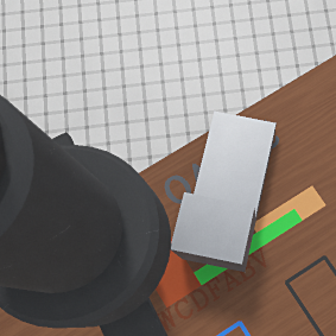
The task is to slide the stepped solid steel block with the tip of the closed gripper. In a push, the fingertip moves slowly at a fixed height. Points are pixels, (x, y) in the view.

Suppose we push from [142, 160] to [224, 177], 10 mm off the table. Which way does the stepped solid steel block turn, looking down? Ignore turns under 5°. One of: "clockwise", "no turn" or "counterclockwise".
clockwise
